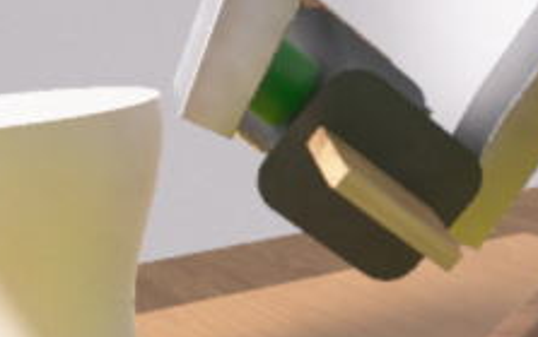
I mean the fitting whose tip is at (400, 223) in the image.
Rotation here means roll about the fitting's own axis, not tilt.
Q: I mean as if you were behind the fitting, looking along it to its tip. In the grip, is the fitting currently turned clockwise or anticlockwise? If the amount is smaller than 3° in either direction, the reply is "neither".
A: Anticlockwise
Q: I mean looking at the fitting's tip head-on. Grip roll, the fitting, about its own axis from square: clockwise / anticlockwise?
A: Clockwise
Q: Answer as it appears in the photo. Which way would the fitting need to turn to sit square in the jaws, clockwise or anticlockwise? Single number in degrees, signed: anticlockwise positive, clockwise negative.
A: 13
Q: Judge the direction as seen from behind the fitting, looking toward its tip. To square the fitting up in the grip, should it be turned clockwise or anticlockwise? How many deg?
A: Clockwise, 13°
